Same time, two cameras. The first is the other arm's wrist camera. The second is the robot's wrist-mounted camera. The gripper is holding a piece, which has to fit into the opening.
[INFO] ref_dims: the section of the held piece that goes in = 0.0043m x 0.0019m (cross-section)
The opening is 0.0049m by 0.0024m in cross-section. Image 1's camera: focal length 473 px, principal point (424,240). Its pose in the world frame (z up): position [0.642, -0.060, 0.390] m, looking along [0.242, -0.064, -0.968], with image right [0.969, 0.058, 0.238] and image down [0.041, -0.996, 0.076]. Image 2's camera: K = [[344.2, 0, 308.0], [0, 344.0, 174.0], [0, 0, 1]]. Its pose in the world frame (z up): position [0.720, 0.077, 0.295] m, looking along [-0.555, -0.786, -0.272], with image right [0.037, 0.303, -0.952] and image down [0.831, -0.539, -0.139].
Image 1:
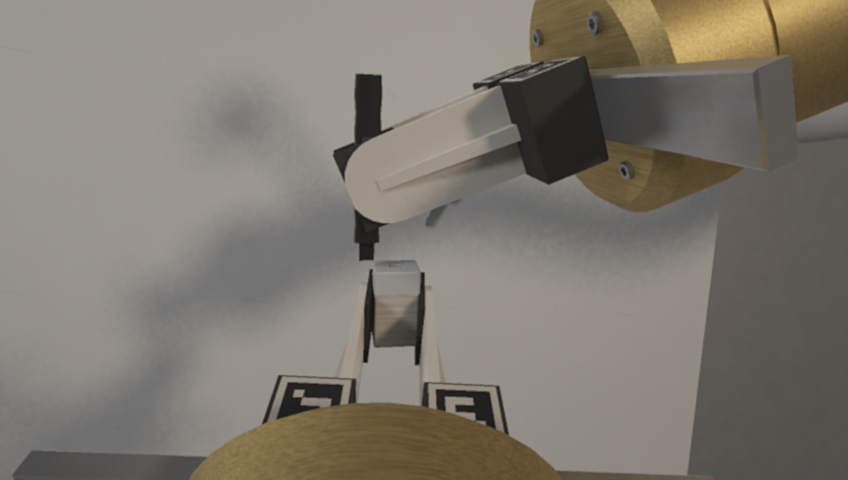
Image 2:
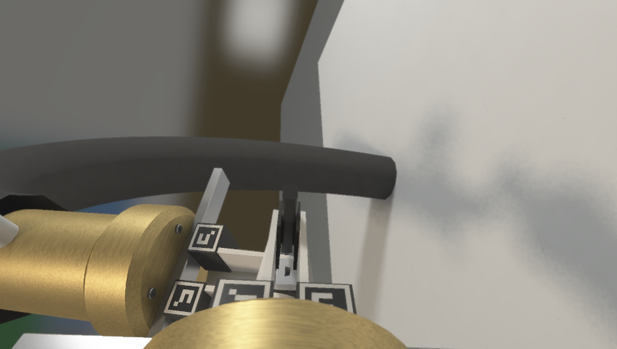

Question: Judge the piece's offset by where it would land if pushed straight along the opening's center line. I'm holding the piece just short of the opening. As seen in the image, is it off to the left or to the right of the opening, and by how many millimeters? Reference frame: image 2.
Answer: To the left, 0.9 mm
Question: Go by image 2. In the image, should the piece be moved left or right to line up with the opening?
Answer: Right
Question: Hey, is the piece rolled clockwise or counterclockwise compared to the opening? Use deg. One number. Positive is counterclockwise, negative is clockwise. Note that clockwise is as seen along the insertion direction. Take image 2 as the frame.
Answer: 2
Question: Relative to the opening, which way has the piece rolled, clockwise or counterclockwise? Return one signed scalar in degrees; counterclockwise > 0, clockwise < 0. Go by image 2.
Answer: 2
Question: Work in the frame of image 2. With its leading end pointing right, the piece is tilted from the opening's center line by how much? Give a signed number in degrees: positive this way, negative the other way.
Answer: 0
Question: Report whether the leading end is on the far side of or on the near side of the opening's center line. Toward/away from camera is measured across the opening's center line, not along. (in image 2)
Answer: Far side
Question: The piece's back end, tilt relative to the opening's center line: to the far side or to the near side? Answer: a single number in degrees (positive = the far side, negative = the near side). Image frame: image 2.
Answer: 0
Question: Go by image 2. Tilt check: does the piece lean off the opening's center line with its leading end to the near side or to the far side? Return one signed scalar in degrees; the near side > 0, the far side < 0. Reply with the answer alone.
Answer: 0
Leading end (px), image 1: (366,259)
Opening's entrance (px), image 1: (396,265)
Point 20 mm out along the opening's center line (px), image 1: (398,198)
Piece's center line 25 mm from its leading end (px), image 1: (367,172)
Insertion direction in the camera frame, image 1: [-0.05, 0.95, 0.30]
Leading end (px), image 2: (287,251)
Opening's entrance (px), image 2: (287,271)
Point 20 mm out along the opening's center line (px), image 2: (289,252)
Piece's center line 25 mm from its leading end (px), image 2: (288,225)
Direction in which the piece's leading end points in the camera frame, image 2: [-0.07, 0.61, 0.79]
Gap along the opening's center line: 2.4 mm
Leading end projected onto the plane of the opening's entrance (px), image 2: (286,253)
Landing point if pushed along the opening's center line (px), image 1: (366,267)
